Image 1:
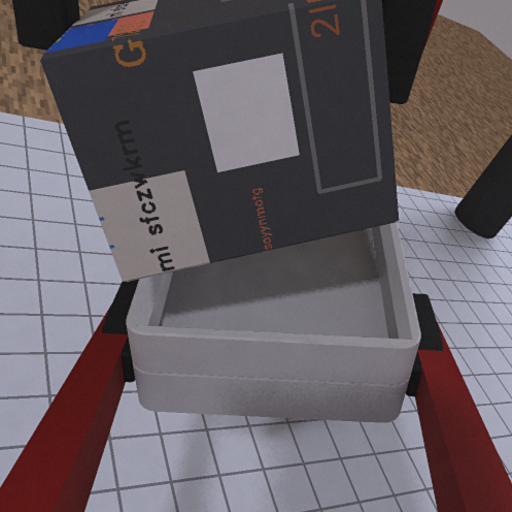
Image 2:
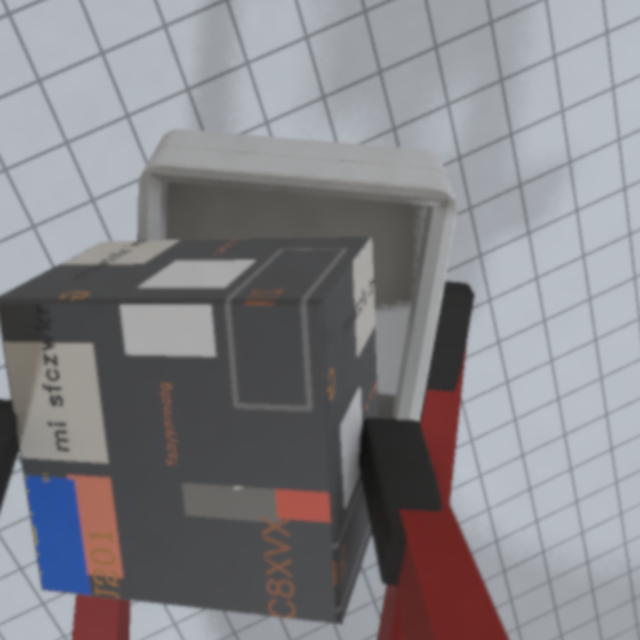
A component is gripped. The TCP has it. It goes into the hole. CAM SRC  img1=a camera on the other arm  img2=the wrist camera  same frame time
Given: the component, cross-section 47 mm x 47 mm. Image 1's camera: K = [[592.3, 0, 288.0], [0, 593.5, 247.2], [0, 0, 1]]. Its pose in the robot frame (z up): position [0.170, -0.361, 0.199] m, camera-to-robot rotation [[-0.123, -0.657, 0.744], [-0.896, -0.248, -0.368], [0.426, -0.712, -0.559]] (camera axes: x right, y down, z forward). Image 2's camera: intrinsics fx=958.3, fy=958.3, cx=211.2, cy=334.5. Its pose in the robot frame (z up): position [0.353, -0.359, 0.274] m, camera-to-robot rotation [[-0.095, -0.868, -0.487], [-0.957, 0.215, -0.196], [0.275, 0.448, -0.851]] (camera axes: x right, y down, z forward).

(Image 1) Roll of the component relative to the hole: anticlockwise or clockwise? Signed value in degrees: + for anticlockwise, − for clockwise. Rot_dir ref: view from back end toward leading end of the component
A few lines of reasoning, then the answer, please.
Across its leading end, its midline runs from x=137, y=220 to x=360, y=172
Matched to the hole, that would run from x=140, y=210 to x=363, y=180
So it's rolled about 10° anticlockwise
Answer: 10
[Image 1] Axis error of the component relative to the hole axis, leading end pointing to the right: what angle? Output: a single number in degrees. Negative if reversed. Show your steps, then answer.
Leading end at x=250, y=195
30 mm back along its center line: x=216, y=42
If it were straight, that would be at x=252, y=47
The difference has a component of 37.3 px to the left
At about 5.82 px/mm, that's 37.3 / 5.82 = 6.4 mm
Its back end leans asin(6.4 / 30) = 12° that way, so its leading end points to the right
Answer: 12
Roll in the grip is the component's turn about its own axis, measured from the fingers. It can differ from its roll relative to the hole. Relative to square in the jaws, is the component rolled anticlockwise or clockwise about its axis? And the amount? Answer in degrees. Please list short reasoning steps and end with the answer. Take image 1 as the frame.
Across its leading end, its midline runs from x=137, y=220 to x=360, y=172
Square in the fingers, that would run from x=140, y=212 to x=363, y=178
So it's rolled about 9° anticlockwise
Answer: anticlockwise, 9 degrees
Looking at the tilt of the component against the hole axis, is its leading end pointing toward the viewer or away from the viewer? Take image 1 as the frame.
toward
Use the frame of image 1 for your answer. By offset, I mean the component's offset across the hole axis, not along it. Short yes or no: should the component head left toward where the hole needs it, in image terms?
No
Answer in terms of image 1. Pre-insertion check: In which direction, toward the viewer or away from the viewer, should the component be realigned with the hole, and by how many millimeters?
Away from the viewer, 3.0 mm
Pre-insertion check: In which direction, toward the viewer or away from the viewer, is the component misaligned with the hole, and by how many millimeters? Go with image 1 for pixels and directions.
Toward the viewer, 3.0 mm
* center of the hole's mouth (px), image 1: x=278, y=246
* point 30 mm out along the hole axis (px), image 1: x=285, y=121
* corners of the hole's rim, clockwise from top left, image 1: x=186, y=182, x=376, y=193, x=400, y=331, x=147, y=318
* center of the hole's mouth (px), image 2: x=283, y=320
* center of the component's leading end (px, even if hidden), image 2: x=242, y=370
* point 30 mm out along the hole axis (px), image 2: x=275, y=403
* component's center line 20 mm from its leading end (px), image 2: x=205, y=414
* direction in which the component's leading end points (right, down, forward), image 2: [0.31, -0.31, 0.90]
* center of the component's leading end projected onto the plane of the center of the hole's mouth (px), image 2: x=248, y=332
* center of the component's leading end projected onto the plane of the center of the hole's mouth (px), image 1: x=249, y=254
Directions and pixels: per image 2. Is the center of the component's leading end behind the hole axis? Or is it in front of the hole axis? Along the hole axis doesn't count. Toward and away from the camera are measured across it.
behind
